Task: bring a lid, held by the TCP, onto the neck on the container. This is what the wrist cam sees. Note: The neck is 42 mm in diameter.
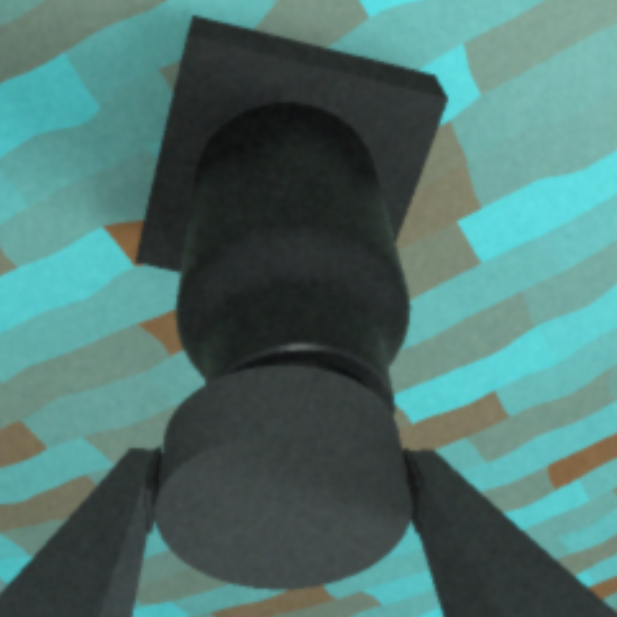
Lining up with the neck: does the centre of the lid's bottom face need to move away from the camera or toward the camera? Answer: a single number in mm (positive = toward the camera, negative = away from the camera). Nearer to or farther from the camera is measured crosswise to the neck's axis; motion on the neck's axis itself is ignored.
-6

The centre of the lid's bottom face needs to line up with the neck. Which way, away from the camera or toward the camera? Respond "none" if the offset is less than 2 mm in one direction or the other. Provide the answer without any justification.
Away

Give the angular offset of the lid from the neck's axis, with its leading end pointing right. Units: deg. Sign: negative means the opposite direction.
0

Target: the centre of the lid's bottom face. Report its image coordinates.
(281, 451)

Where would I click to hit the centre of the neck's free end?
(299, 419)

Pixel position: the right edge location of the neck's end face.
(391, 413)

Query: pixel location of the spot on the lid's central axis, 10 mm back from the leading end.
(282, 488)

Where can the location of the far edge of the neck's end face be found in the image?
(301, 480)

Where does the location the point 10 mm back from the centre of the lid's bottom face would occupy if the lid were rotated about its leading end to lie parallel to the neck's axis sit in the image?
(282, 488)

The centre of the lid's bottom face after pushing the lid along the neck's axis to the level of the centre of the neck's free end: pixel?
(280, 399)
